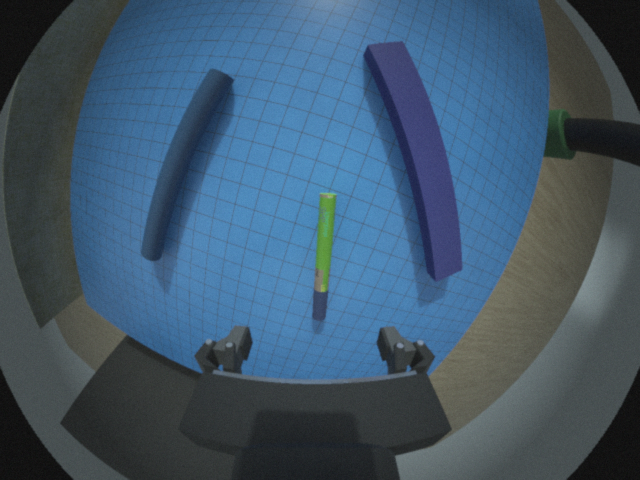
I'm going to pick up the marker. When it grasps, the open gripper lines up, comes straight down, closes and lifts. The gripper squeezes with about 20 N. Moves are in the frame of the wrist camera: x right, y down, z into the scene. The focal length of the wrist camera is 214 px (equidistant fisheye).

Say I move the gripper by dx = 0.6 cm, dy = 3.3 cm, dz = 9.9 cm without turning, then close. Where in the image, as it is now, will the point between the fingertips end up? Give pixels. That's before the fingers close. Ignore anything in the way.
(322, 326)

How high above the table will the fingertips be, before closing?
1.0 cm

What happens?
The fingers miss it, and close on air.
